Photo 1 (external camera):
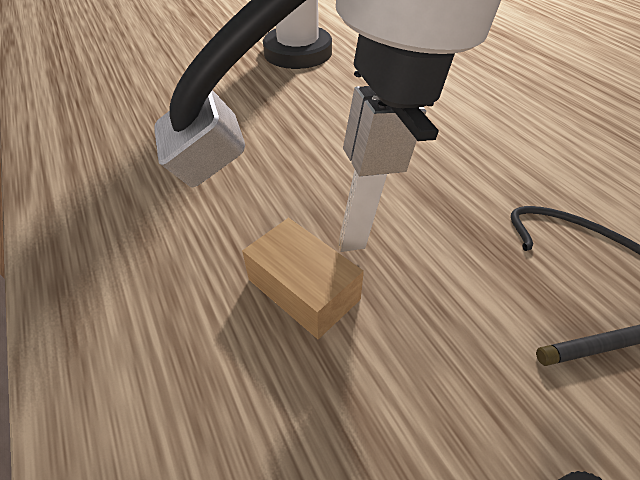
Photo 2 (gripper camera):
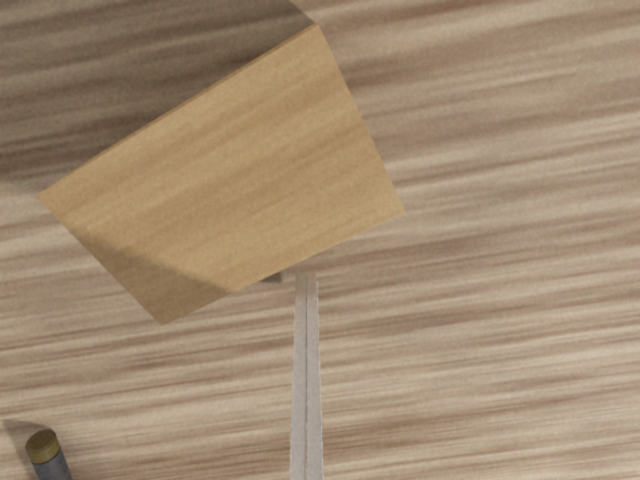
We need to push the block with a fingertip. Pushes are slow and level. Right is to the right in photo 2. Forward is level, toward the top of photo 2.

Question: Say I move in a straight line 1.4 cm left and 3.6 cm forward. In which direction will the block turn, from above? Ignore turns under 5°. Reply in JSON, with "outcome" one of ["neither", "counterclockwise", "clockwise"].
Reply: {"outcome": "neither"}
